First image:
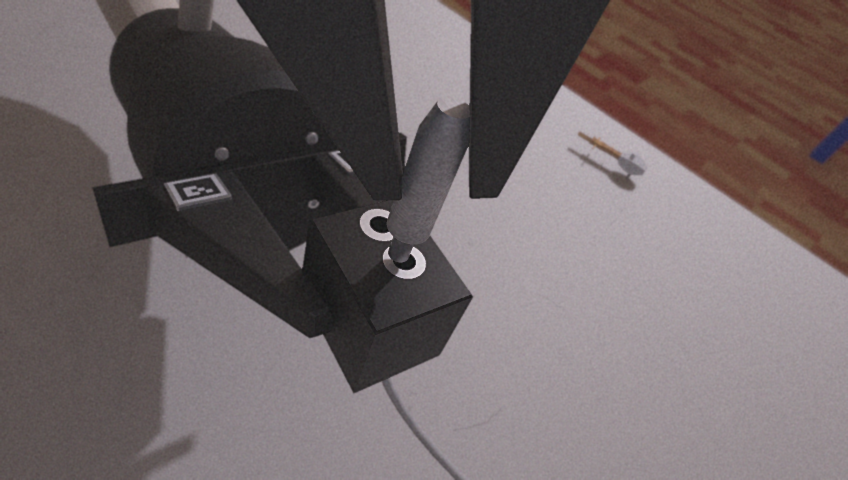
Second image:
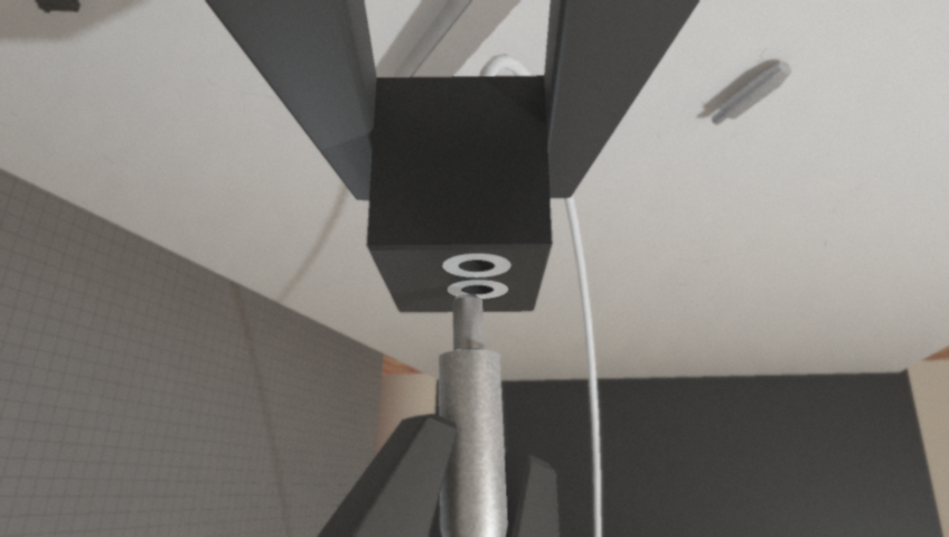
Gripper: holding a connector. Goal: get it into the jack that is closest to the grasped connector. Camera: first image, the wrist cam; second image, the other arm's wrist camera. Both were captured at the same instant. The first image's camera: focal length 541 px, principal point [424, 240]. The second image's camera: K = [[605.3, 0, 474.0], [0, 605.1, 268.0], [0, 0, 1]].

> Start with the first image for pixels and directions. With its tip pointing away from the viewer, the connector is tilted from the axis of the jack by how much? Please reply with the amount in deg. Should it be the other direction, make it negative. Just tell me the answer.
-1
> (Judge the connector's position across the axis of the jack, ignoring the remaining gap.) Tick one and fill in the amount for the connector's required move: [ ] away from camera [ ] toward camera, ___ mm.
Away from camera, 0.7 mm
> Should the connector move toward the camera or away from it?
away
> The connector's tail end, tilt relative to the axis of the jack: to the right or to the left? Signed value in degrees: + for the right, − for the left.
1
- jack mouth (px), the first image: [404, 260]
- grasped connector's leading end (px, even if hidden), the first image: [397, 255]
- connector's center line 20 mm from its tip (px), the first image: [418, 200]
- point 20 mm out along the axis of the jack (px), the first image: [424, 207]
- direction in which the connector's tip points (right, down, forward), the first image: [-0.27, 0.65, 0.71]
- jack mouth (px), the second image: [477, 289]
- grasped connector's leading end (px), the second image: [467, 297]
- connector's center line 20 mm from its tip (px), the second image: [470, 407]
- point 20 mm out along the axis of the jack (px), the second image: [478, 398]
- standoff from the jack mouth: 1.7 mm
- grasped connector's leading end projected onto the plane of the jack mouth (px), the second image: [467, 288]
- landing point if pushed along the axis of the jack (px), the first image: [396, 260]
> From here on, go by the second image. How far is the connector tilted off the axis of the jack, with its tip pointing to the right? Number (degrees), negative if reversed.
-2
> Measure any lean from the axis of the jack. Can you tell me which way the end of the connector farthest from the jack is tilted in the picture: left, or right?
Right
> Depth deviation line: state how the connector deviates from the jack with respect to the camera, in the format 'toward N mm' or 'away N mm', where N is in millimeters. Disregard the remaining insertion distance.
toward 0.9 mm
